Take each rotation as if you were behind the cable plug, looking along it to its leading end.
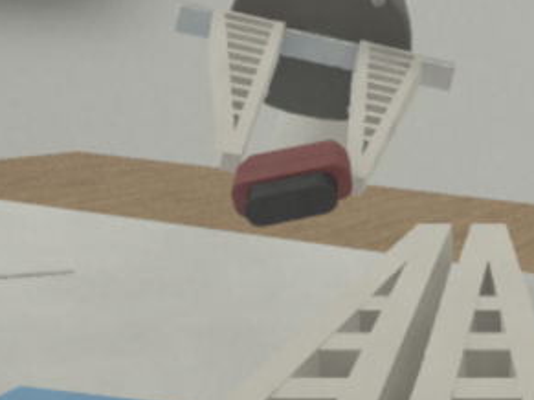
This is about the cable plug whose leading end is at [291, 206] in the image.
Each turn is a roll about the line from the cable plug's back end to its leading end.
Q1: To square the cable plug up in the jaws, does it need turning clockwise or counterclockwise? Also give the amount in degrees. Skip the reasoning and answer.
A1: counterclockwise, 24°

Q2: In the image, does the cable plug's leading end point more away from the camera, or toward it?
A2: toward
